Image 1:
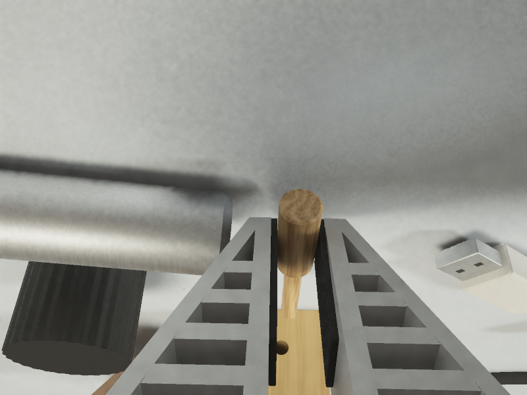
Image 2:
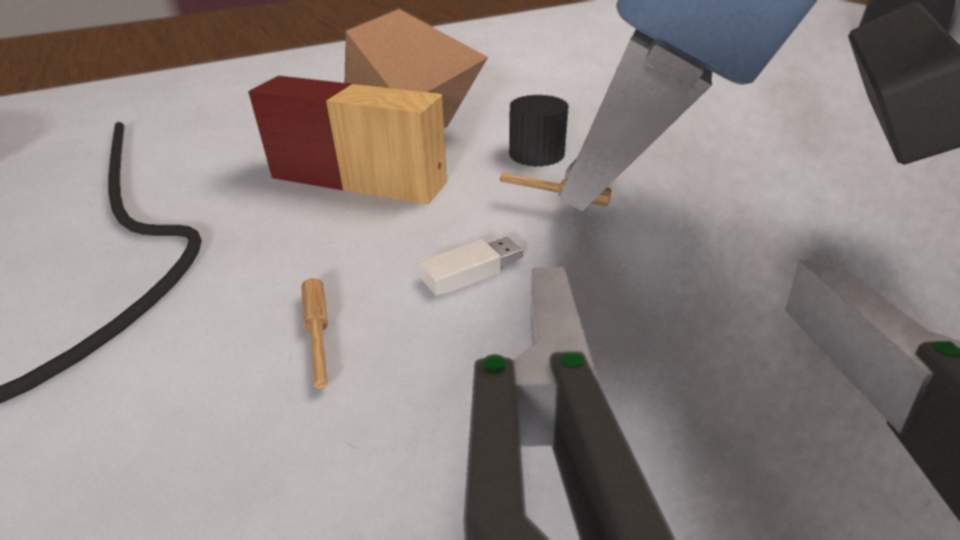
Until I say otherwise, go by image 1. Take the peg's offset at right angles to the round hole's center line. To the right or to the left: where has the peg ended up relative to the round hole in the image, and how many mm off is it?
To the right, 1.2 mm

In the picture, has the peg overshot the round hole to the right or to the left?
It has overshot to the right.

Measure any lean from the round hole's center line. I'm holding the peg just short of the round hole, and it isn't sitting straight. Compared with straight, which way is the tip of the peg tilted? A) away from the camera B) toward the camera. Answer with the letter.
B
